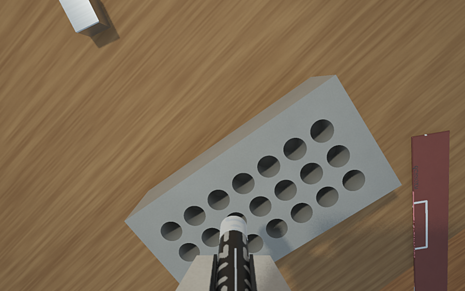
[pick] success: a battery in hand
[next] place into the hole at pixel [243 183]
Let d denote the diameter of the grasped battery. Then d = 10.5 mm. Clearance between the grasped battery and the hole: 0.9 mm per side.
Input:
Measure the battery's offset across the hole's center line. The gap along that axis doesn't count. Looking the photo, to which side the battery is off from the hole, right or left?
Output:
Left
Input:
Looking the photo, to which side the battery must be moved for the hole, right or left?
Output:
Right
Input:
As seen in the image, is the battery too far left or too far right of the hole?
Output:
Too far left
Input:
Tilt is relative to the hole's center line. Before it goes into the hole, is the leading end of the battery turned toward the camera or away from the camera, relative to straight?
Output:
toward
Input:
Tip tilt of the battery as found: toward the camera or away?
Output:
As found, the tip is tilted 5° toward the camera.
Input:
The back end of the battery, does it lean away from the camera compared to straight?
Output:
Yes
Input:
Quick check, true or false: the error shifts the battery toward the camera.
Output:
False
